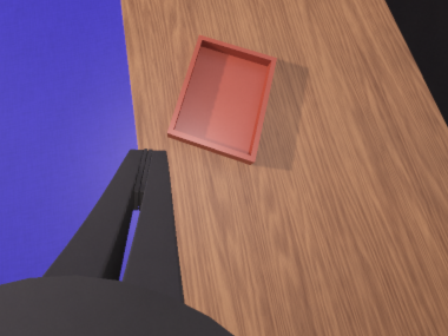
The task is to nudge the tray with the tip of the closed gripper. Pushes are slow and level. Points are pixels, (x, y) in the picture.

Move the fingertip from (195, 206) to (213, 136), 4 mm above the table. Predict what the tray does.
It slides along with almost no turn.
